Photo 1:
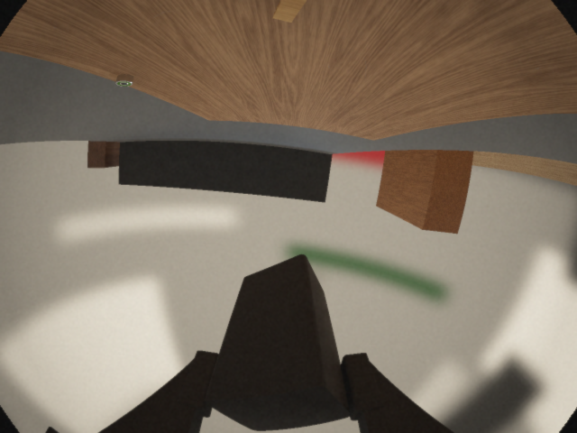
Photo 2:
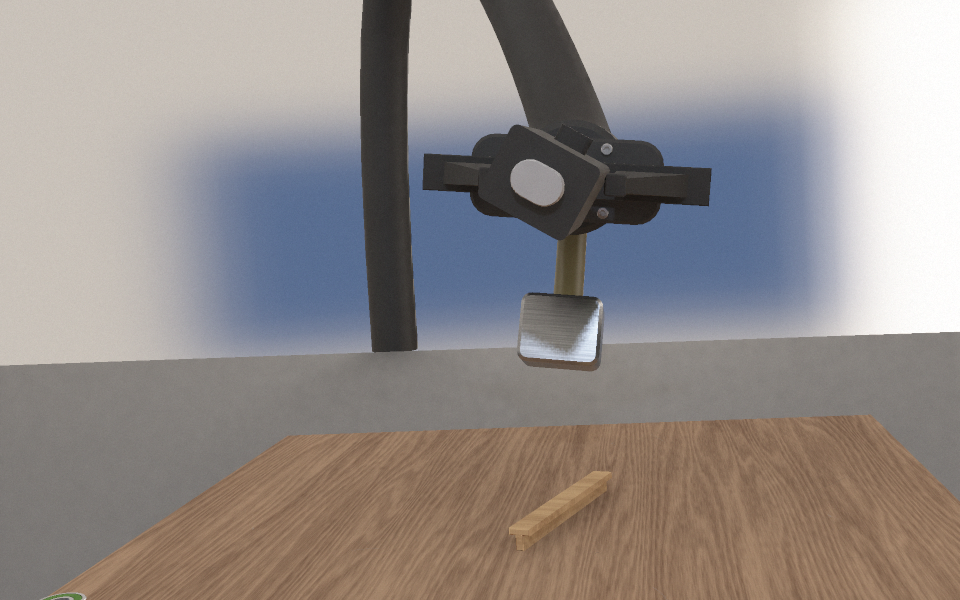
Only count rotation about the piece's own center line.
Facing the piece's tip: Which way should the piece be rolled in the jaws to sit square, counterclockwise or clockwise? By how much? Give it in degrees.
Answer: 25° counterclockwise

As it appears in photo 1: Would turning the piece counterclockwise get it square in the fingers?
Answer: No

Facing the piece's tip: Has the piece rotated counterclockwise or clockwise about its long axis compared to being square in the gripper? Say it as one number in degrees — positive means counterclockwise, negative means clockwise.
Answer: -25
